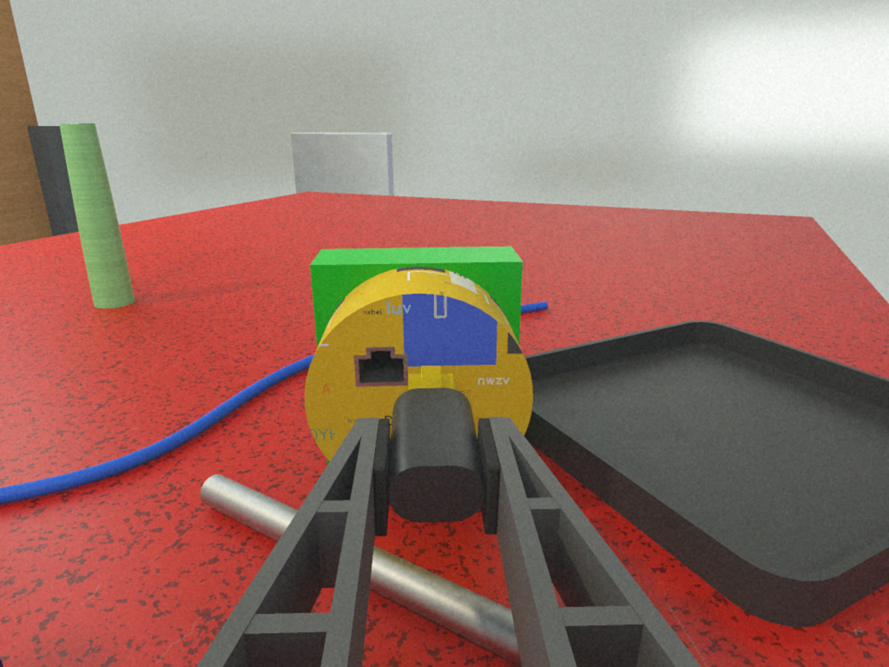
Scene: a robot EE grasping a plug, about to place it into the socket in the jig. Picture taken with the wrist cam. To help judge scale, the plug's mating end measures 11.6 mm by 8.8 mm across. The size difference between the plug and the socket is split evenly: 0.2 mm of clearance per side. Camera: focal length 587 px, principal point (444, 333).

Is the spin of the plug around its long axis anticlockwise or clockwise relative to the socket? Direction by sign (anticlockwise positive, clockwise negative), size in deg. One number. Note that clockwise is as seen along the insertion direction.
-1.3
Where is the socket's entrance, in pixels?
(381, 370)
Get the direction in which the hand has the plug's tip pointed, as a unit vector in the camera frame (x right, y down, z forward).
[-0.04, -0.34, 0.94]
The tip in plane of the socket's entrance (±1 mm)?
no
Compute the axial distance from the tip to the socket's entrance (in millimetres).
7 mm
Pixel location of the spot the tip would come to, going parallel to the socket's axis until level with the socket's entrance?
(430, 373)
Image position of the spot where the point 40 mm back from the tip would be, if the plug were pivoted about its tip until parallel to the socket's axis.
(435, 471)
